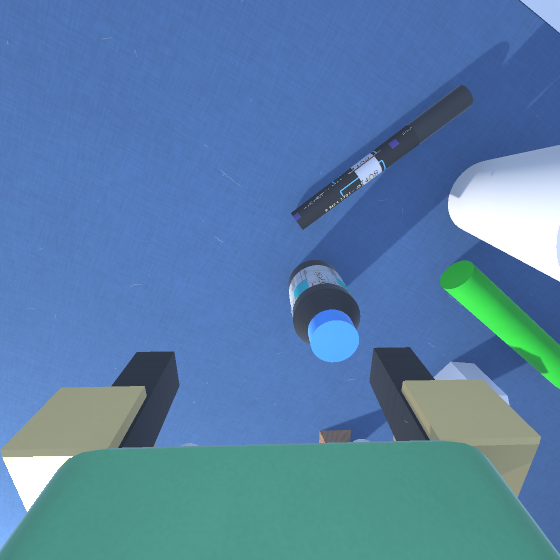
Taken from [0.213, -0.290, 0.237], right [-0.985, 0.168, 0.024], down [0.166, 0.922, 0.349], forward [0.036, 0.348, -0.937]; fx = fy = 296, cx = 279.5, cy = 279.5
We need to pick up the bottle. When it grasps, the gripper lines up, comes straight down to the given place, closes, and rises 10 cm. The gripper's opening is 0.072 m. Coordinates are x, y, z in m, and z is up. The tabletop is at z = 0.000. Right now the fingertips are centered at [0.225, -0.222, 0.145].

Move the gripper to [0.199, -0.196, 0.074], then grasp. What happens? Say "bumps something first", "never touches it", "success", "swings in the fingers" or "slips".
success
